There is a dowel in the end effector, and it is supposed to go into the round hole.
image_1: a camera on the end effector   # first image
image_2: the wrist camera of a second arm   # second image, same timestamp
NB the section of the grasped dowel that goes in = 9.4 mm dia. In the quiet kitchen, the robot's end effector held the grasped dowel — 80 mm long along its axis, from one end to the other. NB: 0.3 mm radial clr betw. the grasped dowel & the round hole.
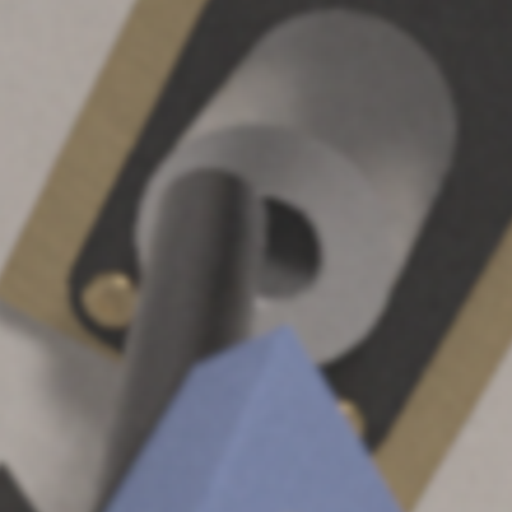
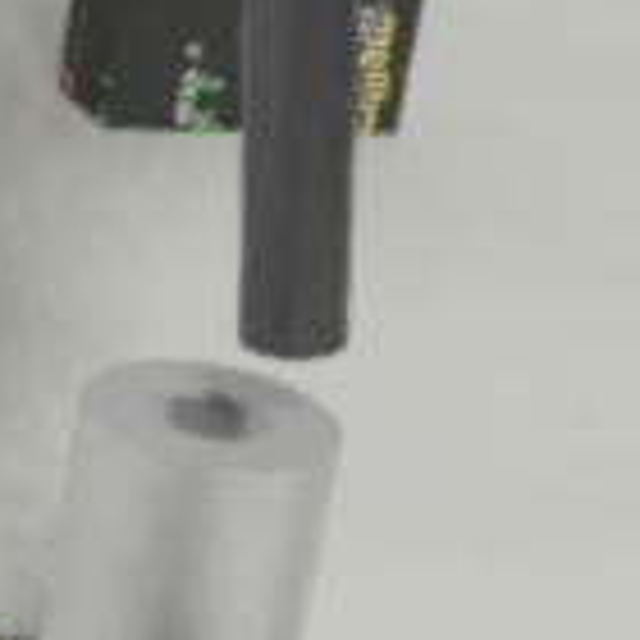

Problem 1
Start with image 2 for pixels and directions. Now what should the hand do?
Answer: Tilt the dowel's back end 8.6 deg right, pivoting on its leading end. Shift the dowel 6 mm left and 3 mm away from the camera. Then push it straight in.
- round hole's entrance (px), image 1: (265, 249)
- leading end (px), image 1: (211, 219)
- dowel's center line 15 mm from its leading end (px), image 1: (199, 287)
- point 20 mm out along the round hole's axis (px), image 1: (219, 324)
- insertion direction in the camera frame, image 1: [0.03, -0.47, 0.88]
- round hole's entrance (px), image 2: (211, 413)
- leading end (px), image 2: (293, 338)
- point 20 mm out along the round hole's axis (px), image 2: (251, 196)
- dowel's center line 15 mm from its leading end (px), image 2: (297, 170)
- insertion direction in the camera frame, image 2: [-0.15, 0.92, 0.37]
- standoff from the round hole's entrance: 9 mm
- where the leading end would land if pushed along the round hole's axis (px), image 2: (274, 437)
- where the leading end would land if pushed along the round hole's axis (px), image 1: (233, 188)
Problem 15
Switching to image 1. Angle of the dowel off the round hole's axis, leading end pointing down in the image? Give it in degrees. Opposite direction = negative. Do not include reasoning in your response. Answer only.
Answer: -4.4
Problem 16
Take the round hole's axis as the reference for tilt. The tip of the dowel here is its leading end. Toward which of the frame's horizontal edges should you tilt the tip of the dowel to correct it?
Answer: Toward the bottom edge
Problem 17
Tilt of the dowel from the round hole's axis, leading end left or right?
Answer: left
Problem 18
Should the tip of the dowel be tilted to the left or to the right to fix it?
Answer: The tip should be tilted to the right.
